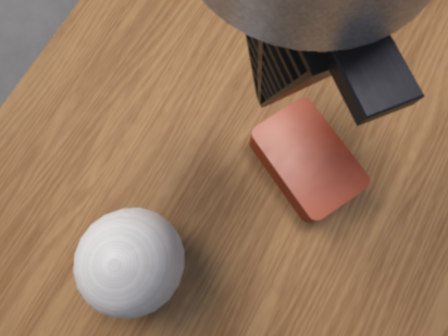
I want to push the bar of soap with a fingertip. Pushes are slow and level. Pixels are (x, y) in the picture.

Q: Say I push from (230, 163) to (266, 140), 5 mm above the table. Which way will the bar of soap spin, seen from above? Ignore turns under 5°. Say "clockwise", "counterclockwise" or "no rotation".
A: clockwise

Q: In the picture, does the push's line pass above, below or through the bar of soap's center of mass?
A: Above it

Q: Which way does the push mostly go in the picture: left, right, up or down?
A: right
